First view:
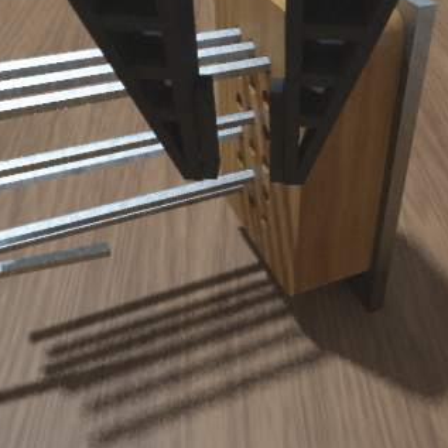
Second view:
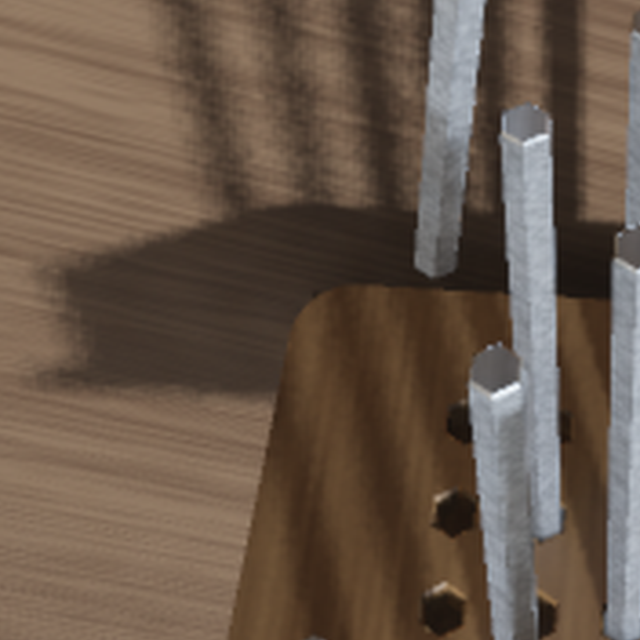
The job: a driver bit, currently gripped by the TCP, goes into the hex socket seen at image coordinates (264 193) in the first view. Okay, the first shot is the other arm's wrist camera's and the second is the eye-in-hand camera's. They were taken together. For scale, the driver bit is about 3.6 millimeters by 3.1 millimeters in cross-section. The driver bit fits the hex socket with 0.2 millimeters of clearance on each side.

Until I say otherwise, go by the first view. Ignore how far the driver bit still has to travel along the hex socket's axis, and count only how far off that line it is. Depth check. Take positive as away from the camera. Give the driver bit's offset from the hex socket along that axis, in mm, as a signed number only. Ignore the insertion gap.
+2.7
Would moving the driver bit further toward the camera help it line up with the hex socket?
Yes
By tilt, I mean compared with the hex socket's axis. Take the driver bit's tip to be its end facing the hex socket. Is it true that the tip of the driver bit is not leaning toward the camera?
No
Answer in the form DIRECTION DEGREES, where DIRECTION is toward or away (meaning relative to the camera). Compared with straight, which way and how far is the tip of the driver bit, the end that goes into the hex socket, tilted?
toward 4.3
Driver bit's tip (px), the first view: (109, 248)
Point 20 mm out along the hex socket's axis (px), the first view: (185, 214)
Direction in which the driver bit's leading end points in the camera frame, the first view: [0.93, -0.17, 0.32]
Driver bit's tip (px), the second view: (436, 259)
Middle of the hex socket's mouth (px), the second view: (455, 512)
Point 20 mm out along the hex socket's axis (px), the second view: (442, 413)
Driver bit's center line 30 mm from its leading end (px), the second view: (457, 32)
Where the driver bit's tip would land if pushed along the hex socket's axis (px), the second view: (460, 468)
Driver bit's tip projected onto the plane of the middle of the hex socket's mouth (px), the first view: (264, 206)
